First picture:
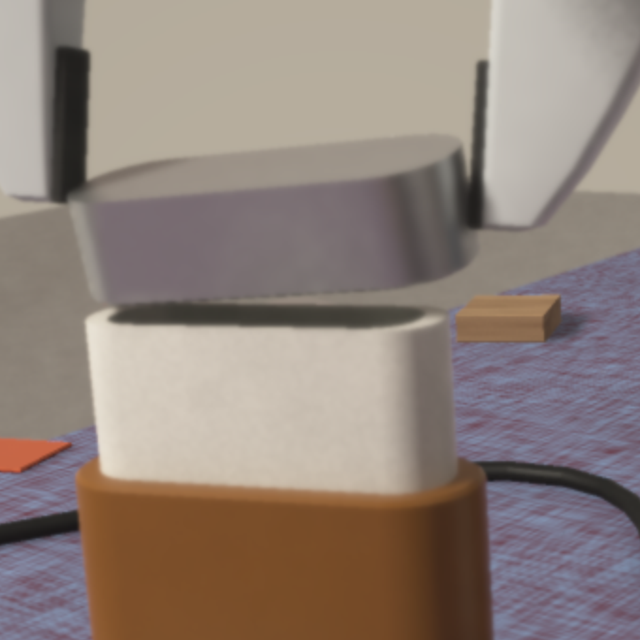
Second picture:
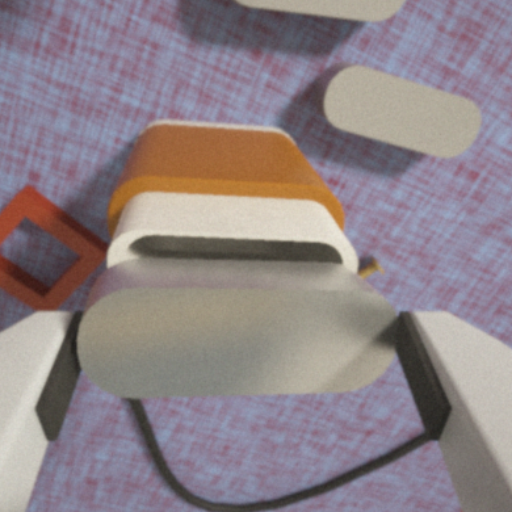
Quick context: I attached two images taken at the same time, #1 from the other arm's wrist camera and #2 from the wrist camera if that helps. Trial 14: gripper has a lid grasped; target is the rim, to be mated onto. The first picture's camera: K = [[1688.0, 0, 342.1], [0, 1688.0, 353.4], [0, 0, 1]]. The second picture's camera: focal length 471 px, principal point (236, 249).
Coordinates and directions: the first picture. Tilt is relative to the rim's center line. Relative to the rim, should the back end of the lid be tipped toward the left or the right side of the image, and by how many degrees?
Toward the right side, 7 degrees
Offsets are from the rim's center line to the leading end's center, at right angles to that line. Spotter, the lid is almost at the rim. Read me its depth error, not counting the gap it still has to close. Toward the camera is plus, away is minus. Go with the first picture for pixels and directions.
-5.5 mm
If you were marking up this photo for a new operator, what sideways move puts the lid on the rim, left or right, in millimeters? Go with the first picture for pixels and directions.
Left, 2.6 mm
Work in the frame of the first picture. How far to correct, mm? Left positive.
2.6 mm
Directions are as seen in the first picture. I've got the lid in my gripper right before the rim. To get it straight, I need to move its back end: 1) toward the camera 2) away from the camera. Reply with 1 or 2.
2
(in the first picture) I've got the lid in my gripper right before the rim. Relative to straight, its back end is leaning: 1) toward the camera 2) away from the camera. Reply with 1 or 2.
1
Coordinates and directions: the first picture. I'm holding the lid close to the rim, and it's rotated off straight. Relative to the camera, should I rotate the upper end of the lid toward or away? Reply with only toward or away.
away
